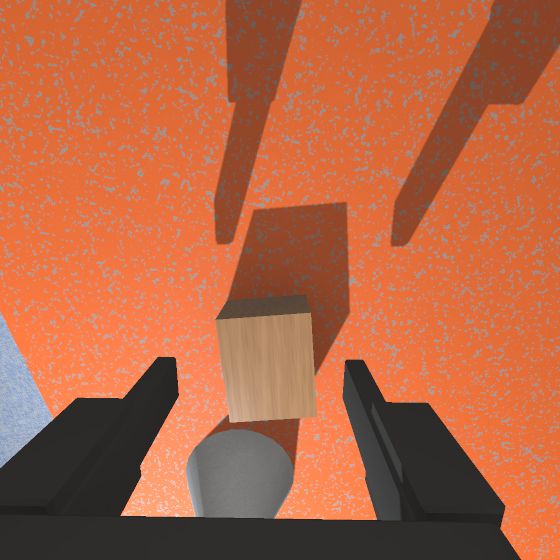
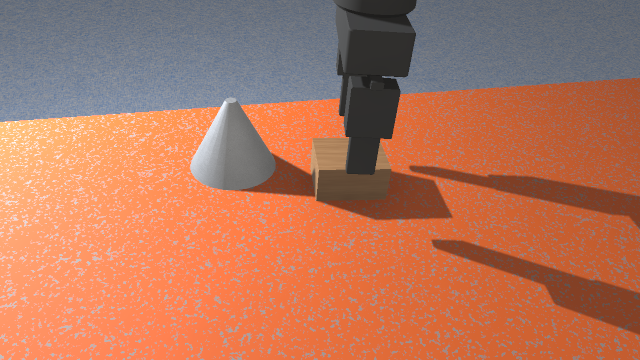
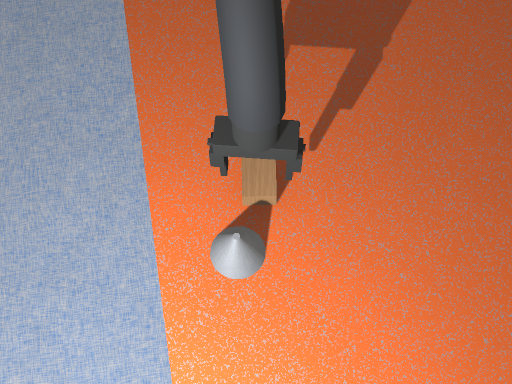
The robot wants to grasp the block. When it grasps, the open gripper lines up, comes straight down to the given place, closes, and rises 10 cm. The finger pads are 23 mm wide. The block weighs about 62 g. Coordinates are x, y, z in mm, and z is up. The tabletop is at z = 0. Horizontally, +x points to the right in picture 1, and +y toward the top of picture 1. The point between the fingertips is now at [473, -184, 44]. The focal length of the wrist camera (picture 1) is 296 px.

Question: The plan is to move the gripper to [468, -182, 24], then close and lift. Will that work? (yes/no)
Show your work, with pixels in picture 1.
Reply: Open fingertips: [183, 353] and [328, 355]
Their height above the table: 24 mm
Way in: clear.
The fingers overlap it by 10 mm from their tips.
Width at the pads: 51 mm
Once gripped, the pads press on it head-on.
Weight: about 62 g
Center of mass: [269, 355], 4 mm horizontally from the middle of where it's gripped
The pads can hold that.
Answer: yes

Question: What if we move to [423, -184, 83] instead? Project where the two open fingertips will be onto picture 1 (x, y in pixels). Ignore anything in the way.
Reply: [11, 432] and [231, 435]

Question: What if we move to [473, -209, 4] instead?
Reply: [202, 377] and [329, 379]

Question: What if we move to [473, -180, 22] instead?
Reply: [191, 348] and [335, 350]
